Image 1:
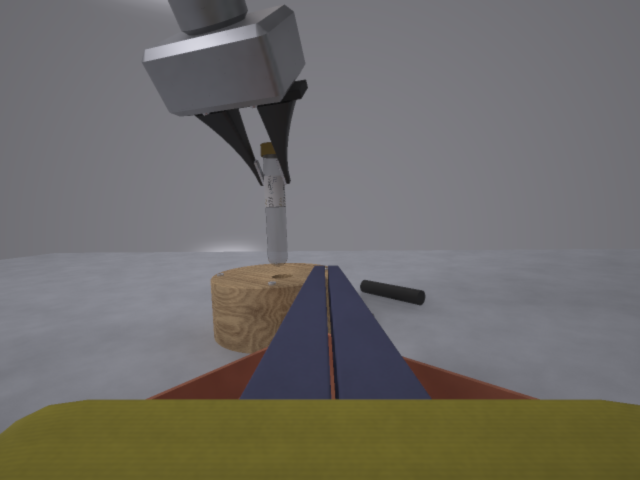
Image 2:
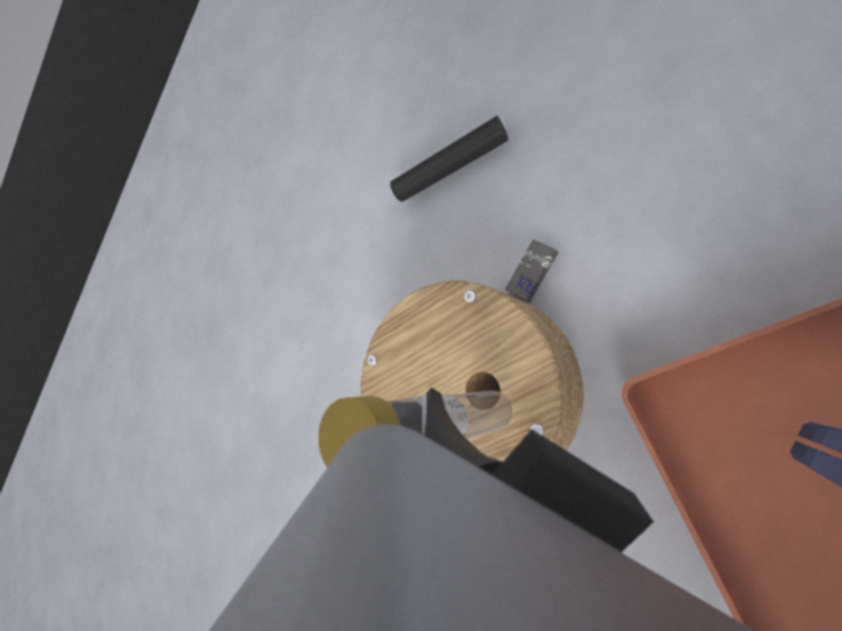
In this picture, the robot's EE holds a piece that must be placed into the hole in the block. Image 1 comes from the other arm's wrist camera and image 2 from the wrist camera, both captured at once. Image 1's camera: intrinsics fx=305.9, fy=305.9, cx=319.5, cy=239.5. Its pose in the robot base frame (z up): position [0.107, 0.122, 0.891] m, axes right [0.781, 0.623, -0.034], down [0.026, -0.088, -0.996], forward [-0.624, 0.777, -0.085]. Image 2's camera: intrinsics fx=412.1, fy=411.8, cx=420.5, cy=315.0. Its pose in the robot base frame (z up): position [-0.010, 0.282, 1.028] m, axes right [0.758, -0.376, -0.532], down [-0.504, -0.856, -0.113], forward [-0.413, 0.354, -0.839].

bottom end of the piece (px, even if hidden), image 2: (499, 409)
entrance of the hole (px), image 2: (482, 390)
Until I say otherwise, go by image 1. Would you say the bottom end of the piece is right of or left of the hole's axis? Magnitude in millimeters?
left, 3.1 mm
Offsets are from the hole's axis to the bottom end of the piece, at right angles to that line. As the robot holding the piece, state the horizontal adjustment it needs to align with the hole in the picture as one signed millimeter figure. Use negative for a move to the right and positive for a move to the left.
-3.1 mm
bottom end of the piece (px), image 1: (278, 266)
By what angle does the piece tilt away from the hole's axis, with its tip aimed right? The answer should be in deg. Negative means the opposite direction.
-0.1
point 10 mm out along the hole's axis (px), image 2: (474, 391)
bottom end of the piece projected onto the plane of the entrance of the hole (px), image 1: (278, 279)
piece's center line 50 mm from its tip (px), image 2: (445, 419)
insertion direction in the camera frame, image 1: [0.03, 1.00, 0.08]
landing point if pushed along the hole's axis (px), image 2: (508, 407)
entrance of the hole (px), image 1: (282, 276)
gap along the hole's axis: 11.9 mm
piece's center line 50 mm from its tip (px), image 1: (275, 206)
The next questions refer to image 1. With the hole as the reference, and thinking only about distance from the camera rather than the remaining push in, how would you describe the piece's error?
Closer to the camera than the target
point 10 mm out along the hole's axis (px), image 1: (281, 265)
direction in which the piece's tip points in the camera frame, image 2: [0.54, 0.12, 0.84]
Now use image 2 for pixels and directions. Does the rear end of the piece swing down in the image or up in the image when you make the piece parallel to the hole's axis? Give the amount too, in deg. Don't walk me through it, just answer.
down, 0.2°
